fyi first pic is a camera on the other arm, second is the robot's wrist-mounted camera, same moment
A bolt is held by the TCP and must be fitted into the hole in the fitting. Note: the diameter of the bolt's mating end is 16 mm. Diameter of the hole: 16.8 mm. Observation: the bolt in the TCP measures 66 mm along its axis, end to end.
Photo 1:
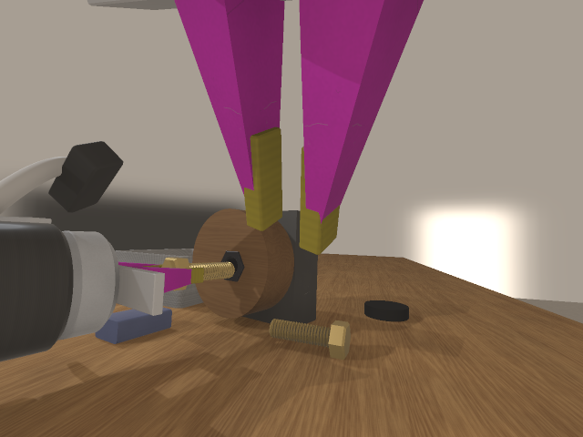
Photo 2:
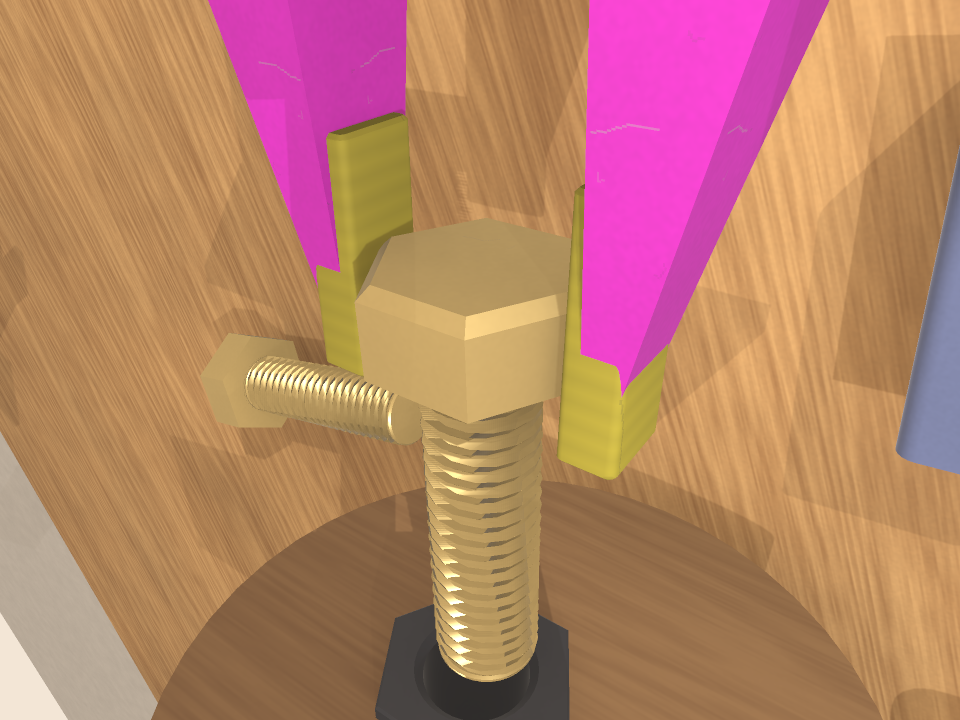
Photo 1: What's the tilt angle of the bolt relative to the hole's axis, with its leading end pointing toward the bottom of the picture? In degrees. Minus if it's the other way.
1
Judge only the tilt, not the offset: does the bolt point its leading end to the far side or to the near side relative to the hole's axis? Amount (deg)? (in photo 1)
far side, 1°
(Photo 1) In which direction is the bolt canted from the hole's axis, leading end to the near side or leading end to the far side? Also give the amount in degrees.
far side, 1°
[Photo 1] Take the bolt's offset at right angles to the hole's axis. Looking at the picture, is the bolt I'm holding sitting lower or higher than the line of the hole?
lower
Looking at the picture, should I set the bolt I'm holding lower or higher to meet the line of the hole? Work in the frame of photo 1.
higher
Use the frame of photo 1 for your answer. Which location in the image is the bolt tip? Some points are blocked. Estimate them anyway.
(229, 269)
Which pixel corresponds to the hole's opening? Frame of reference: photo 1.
(230, 266)
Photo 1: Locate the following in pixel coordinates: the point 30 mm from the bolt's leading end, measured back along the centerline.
(204, 271)
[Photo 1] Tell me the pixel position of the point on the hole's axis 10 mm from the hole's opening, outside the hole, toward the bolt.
(222, 266)
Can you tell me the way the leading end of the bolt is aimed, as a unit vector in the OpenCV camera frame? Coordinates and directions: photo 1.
[0.57, 0.10, 0.82]
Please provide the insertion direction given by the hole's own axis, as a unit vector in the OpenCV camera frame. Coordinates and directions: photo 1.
[0.58, 0.07, 0.81]
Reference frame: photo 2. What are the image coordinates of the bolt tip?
(487, 640)
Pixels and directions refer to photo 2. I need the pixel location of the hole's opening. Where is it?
(476, 666)
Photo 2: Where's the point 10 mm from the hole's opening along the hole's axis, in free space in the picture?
(476, 623)
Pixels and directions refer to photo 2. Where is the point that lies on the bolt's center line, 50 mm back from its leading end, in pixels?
(480, 377)
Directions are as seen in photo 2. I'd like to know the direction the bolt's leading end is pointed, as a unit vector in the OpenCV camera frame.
[0.02, 0.84, 0.54]
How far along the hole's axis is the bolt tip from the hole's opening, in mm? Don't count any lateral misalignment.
2 mm
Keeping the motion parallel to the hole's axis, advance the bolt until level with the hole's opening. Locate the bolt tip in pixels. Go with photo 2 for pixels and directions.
(487, 648)
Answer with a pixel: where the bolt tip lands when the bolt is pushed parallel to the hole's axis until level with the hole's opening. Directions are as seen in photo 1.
(230, 269)
